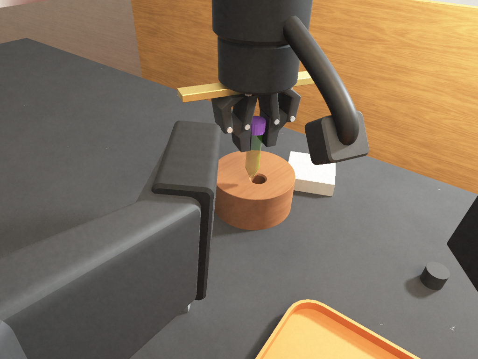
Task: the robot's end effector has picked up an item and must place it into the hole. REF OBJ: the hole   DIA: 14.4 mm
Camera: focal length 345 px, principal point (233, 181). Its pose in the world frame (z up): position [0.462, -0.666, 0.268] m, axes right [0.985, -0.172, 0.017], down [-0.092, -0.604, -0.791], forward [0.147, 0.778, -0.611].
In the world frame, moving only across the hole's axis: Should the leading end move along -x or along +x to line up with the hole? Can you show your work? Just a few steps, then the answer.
Move right ≈ 6.8 mm, along [0.97, -0.26, 0.00]
Move to the far side ≈ 9.2 mm, along [0.26, 0.97, 0.00]
x: 6.8 × 0.97 + 9.2 × 0.26 = 9.0 mm
=> +x

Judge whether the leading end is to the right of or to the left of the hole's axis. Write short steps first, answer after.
Leading end at (251, 176), hole at (258, 178)
Gap along the axis ≈ 8.3 mm
Pushed straight in, it lands at (250, 183)
Its miss has a component of 7.1 px left
Scale that way ≈ 1.03 px/mm
Offset = 7.1 / 1.03 = 6.9 mm
=> left

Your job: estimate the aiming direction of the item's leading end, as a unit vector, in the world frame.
[-0.02, 0.02, -1.00]

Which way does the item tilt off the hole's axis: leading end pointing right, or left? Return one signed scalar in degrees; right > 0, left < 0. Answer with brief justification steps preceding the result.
Leading end at (251, 176)
50 mm back along its center line: (255, 130)
If it were straight, that would be at (253, 130)
The difference has a component of 1.7 px right
At about 1.17 px/mm, that's 1.7 / 1.17 = 1.5 mm
Its tail end leans asin(1.5 / 50) = 2° that way, so its leading end points left
=> -2

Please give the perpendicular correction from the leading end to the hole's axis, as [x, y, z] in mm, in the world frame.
[9.0, 7.1, 0.0]

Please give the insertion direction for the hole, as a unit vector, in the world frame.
[0.00, 0.00, -1.00]

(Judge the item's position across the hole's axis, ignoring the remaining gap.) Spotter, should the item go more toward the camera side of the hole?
No

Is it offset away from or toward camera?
Toward

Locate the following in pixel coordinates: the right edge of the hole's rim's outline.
(265, 179)

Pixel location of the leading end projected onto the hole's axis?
(258, 171)
